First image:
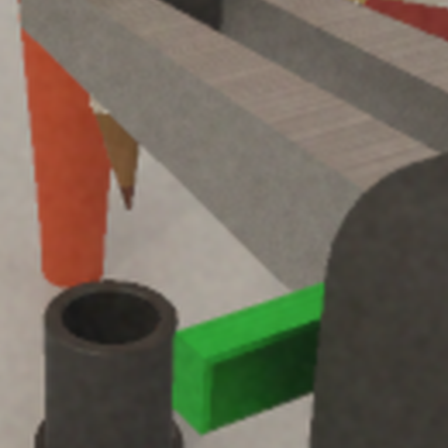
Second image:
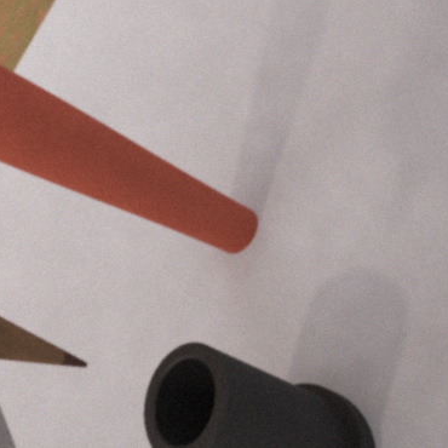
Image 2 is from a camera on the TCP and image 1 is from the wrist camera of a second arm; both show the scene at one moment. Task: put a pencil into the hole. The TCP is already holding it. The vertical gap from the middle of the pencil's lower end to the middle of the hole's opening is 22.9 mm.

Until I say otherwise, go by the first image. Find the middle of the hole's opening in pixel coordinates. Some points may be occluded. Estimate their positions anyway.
[111, 315]
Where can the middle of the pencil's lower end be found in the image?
[128, 208]
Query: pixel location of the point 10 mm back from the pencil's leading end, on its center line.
[123, 155]
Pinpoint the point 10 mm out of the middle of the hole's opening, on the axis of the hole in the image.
[111, 265]
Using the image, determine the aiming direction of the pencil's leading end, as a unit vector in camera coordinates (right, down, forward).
[0.05, 0.77, 0.63]
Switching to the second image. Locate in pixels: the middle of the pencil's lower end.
[86, 365]
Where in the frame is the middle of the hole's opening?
[181, 400]
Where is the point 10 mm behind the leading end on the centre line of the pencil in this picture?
[34, 349]
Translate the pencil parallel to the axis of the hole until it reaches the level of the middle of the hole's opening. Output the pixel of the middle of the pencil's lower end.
[192, 412]
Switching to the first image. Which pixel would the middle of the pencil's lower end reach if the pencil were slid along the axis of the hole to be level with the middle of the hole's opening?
[126, 325]
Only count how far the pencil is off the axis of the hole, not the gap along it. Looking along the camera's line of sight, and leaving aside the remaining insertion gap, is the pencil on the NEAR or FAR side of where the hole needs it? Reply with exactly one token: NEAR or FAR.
NEAR
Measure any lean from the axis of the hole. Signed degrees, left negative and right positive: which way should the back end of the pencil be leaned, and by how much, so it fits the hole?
+6°
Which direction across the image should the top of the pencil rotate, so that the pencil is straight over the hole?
Right
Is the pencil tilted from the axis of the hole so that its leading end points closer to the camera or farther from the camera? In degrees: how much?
Farther, 4 degrees
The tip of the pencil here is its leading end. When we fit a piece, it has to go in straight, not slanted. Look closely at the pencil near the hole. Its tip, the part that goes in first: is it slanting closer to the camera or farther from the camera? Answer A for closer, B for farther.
B
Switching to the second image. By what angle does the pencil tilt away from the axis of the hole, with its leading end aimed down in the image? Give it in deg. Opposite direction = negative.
-6
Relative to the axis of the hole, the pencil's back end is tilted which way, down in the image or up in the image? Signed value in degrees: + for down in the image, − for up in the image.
6
